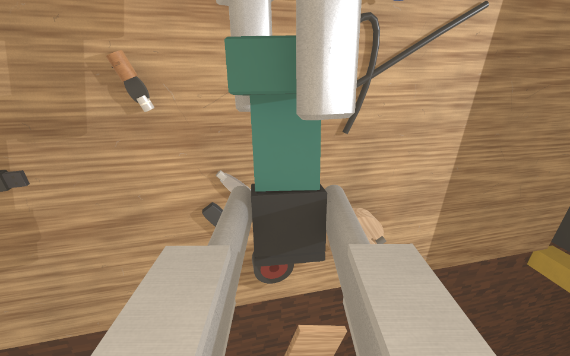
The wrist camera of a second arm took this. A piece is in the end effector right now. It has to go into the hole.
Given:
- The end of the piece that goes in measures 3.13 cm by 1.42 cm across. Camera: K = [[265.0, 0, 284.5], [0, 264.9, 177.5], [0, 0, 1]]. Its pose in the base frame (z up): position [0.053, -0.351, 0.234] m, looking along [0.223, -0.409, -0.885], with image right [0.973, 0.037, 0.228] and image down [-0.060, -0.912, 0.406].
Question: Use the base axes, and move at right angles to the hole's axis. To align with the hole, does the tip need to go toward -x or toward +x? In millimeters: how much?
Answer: 0.0 mm
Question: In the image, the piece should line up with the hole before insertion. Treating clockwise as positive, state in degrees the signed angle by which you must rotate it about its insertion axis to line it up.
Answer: -5.8°
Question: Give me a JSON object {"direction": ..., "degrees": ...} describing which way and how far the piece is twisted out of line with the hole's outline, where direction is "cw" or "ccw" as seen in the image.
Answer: {"direction": "cw", "degrees": 5.8}
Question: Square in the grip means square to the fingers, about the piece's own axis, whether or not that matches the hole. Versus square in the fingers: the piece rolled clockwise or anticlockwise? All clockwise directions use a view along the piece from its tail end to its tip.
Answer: Clockwise
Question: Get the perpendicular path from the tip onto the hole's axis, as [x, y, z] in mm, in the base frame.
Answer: [0.0, 0.0, 0.0]
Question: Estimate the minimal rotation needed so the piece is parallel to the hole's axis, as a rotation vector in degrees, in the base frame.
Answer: [0, 0, 0]
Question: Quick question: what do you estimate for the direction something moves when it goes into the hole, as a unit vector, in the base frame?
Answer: [0.03, -0.99, 0.13]
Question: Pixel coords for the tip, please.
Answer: (287, 186)
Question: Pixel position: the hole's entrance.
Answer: (287, 187)
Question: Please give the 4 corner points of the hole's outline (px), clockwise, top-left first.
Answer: (256, 184), (314, 181), (321, 190), (256, 194)
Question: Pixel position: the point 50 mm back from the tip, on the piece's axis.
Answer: (285, 81)
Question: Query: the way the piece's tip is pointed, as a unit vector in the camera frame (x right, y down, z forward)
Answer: [0.02, 0.96, 0.29]
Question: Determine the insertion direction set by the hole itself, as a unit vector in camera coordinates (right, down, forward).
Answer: [0.02, 0.96, 0.29]
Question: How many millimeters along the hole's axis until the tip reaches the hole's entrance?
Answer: 0.8 mm
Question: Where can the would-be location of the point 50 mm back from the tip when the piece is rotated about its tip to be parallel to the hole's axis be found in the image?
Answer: (285, 81)
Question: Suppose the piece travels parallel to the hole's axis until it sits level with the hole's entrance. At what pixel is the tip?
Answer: (287, 187)
